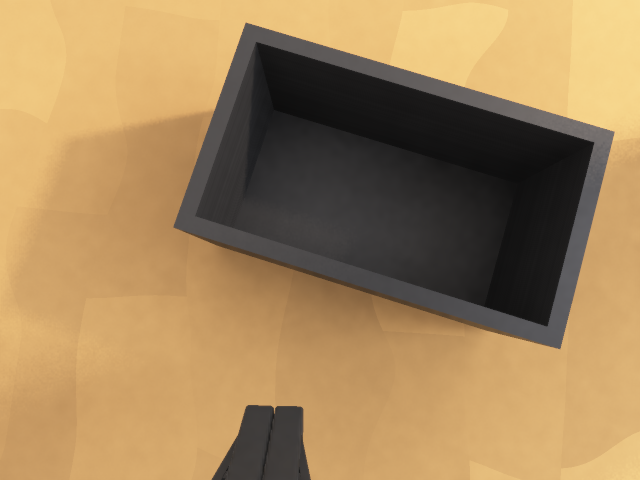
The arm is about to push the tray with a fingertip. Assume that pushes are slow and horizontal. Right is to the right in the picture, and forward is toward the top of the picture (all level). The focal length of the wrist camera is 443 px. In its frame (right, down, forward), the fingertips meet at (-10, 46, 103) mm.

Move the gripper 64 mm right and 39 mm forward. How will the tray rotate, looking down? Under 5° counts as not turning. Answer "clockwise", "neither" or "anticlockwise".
anticlockwise
